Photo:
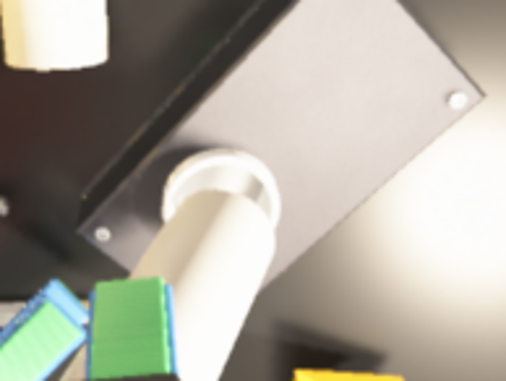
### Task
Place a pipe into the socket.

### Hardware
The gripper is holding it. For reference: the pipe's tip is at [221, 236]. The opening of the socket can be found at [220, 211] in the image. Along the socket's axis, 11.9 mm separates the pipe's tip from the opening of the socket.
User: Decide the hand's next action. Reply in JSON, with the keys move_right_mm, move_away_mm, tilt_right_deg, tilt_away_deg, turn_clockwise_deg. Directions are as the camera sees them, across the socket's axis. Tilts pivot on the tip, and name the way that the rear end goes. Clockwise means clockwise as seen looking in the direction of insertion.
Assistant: {"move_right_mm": 0.9, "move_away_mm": -0.7, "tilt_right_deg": 21, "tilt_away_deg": -1, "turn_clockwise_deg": 0}
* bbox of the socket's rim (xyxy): [170, 163, 272, 255]
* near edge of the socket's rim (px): [213, 164]
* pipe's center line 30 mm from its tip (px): [181, 307]
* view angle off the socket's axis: 27°
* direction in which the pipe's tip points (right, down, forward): [0.36, -0.59, 0.72]
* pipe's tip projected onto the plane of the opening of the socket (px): [218, 214]
